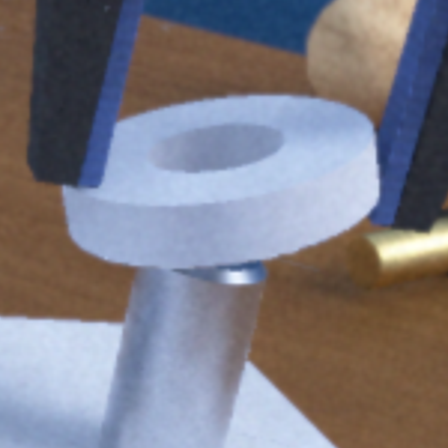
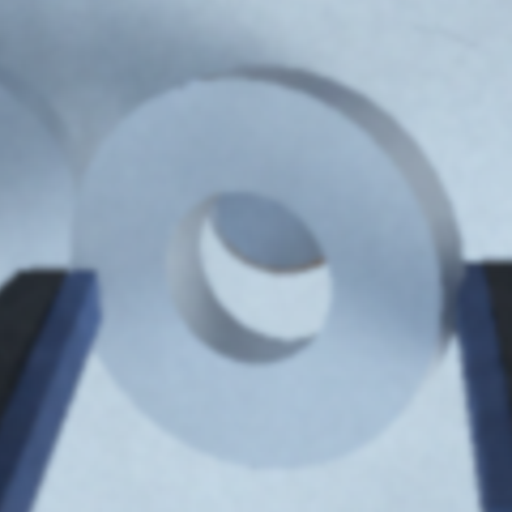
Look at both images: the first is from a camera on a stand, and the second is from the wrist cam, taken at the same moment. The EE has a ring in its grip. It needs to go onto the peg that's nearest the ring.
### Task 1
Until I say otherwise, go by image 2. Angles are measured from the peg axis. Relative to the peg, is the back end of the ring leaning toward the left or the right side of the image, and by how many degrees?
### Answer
Toward the left side, 20 degrees
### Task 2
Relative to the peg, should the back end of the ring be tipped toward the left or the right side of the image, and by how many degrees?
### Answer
Toward the right side, 20 degrees
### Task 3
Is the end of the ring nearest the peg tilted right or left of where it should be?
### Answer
right
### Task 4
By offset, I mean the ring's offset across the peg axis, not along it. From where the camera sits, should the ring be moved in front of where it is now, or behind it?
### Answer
in front
